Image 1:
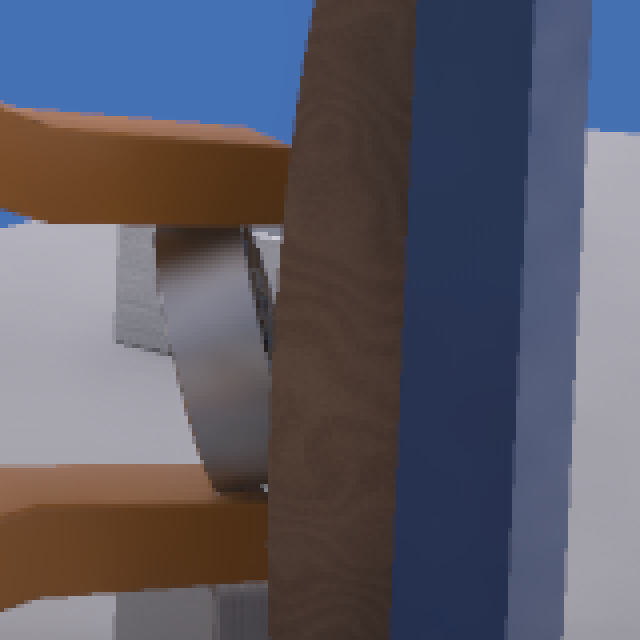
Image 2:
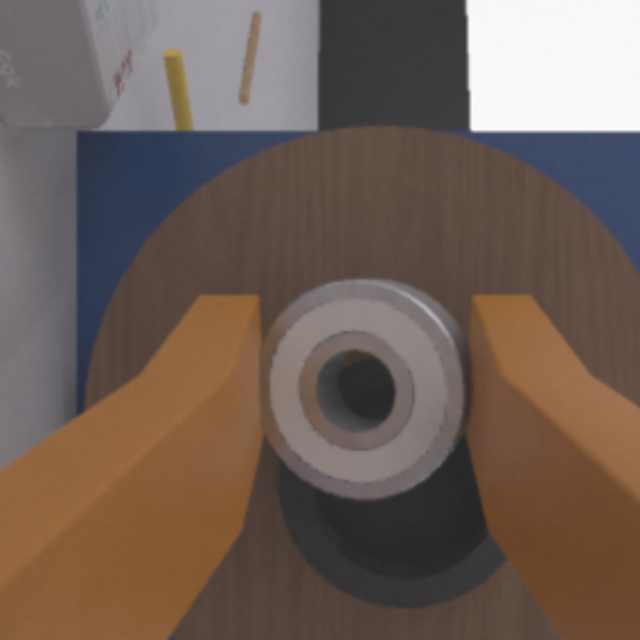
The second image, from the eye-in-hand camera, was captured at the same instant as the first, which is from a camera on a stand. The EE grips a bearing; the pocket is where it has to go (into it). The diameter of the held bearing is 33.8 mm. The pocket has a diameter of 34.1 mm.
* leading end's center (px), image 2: (374, 382)
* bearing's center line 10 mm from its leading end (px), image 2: (357, 390)
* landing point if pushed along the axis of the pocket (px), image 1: (330, 344)
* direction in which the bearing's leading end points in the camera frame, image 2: [0.28, -0.11, 0.95]
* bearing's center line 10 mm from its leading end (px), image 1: (194, 359)
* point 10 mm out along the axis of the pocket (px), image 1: (228, 314)
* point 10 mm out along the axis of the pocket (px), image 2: (409, 490)
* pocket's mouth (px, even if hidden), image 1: (313, 319)
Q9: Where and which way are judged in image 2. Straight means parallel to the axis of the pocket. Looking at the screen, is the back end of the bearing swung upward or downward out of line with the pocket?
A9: downward
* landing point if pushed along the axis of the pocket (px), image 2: (374, 380)
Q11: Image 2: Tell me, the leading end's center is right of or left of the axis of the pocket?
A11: left
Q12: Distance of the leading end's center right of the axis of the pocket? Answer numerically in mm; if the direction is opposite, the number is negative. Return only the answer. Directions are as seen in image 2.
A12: -6
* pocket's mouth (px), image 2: (406, 480)
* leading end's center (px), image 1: (273, 340)
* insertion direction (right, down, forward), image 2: [0.00, -0.01, 1.00]
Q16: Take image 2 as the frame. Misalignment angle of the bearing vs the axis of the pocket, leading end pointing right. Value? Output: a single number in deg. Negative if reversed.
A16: 16.3
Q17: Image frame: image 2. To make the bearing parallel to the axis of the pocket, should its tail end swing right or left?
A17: right
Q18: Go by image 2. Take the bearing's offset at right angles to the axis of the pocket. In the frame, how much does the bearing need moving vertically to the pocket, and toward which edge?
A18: 17 mm, toward the bottom edge
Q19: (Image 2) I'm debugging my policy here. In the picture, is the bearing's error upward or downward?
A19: Upward
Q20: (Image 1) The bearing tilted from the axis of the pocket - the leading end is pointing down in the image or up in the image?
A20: up
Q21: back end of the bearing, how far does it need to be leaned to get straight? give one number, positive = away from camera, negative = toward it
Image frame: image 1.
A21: +3.3°
